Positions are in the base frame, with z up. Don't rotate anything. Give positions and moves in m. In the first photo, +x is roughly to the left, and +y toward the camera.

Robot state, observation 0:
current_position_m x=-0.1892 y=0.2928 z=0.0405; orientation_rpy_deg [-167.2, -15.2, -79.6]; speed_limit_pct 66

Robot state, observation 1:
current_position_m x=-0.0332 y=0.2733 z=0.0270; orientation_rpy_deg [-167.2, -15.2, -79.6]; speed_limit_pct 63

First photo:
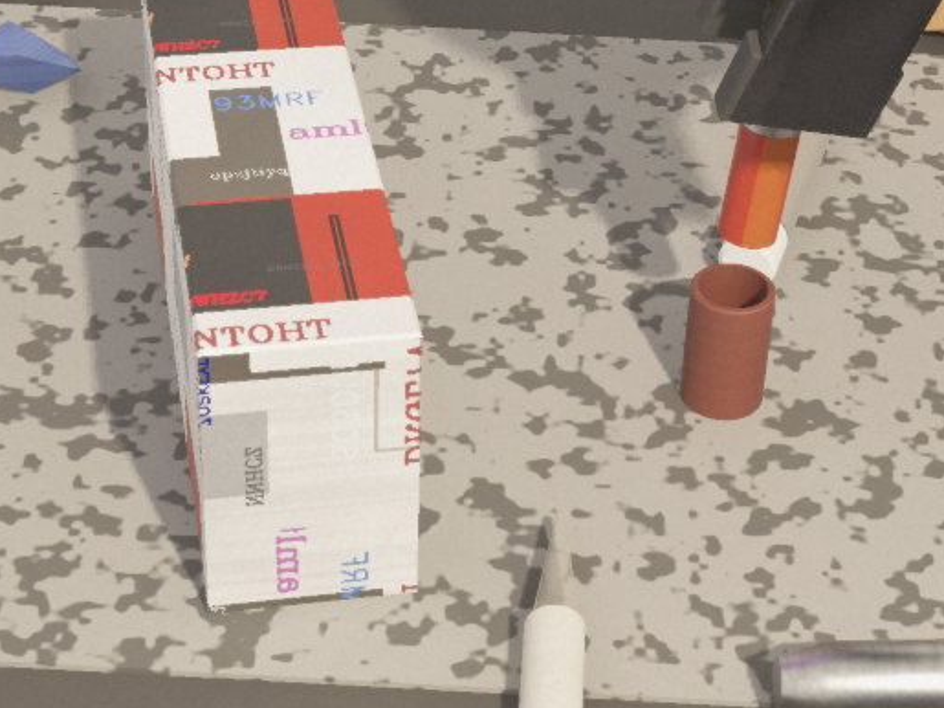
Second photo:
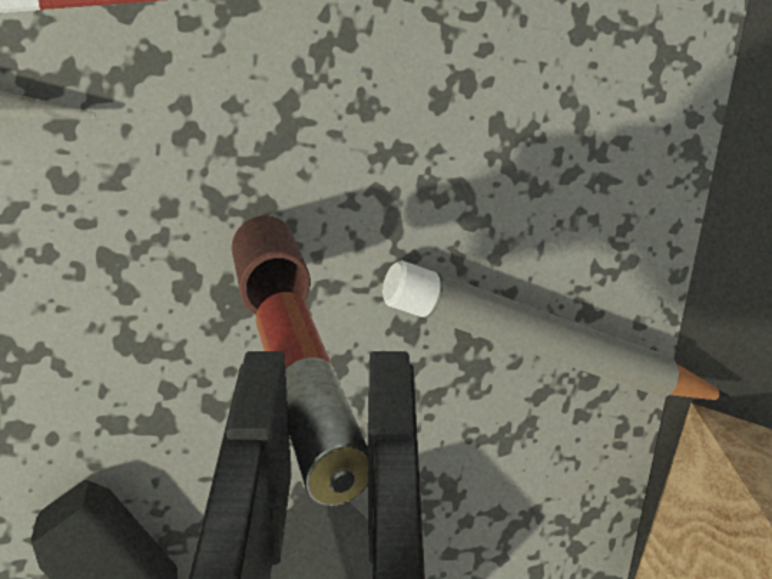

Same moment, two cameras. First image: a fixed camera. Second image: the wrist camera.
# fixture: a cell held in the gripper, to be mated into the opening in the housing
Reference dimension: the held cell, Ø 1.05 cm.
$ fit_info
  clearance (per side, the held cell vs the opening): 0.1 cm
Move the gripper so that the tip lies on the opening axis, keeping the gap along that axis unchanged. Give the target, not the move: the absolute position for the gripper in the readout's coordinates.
x=-0.0320 y=0.2732 z=0.0270

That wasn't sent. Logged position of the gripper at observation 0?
x=-0.1892 y=0.2928 z=0.0405

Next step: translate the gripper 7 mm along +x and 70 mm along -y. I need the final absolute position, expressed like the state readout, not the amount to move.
x=-0.0262 y=0.2033 z=0.0270
